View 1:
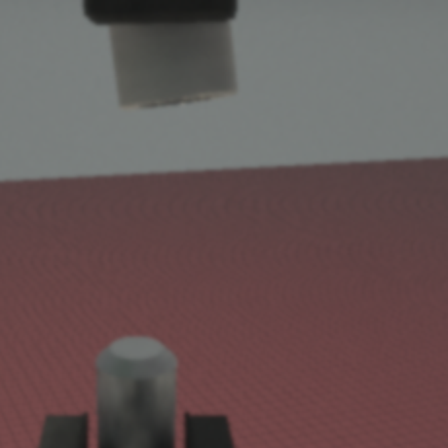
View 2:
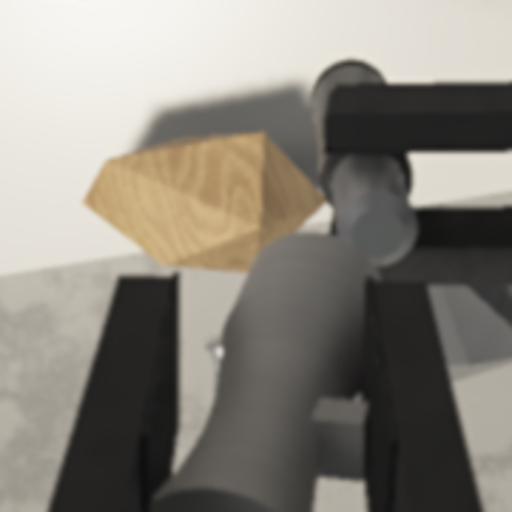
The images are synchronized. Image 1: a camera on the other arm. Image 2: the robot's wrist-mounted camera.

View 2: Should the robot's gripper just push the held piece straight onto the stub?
No. Tilt the held piece's tail end 12.8 deg right and 6.5 deg to the near side, pivoting on its leading end. Shift the held piece 8 mm right and 6 mm to the far side. Then slide it straight on.
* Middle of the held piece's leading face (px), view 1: (178, 102)
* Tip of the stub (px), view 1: (136, 347)
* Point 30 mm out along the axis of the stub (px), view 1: (136, 107)
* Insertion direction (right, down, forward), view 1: [0.00, 0.92, 0.39]
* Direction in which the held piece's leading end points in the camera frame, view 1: [0.13, 0.97, 0.19]
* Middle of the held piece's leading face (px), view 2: (316, 291)
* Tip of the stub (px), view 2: (377, 233)
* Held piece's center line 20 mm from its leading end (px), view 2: (275, 408)
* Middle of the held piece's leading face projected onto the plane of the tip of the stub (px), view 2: (310, 198)
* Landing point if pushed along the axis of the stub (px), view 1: (174, 321)
